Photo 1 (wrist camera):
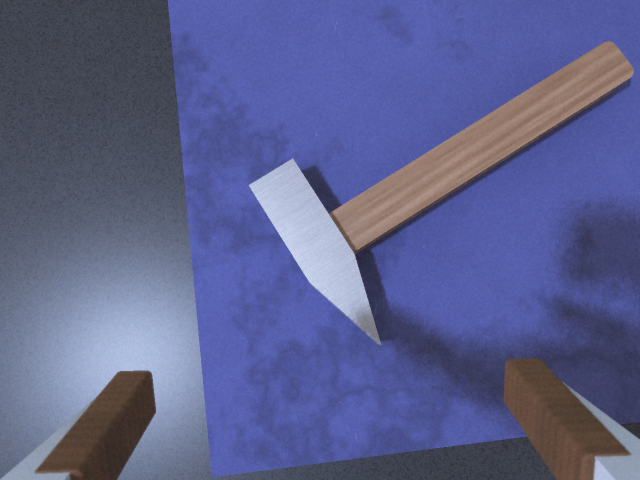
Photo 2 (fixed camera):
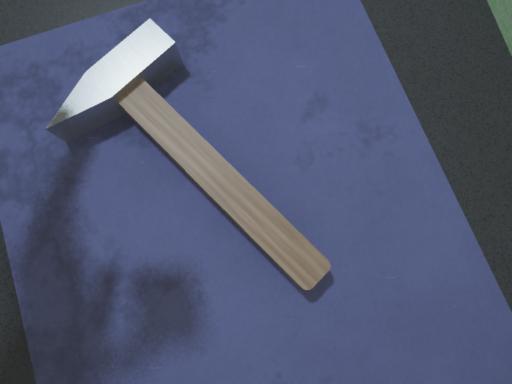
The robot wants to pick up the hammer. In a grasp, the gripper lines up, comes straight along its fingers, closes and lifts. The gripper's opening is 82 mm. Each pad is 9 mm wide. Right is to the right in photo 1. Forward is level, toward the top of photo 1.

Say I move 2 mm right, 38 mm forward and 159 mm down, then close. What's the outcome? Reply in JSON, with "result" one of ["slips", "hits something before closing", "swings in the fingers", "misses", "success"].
{"result": "success"}

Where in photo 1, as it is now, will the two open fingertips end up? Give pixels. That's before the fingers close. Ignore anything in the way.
[256, 277] and [406, 272]

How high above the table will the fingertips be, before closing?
11 mm

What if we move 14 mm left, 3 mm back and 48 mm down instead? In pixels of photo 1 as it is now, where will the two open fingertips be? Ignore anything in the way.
[159, 378] and [411, 370]

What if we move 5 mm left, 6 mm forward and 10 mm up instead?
[118, 371] and [496, 359]

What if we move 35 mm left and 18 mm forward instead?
[12, 315] and [352, 304]

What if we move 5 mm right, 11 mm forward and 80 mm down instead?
[234, 331] and [445, 324]

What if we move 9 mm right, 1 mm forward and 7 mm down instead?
[200, 383] and [530, 373]
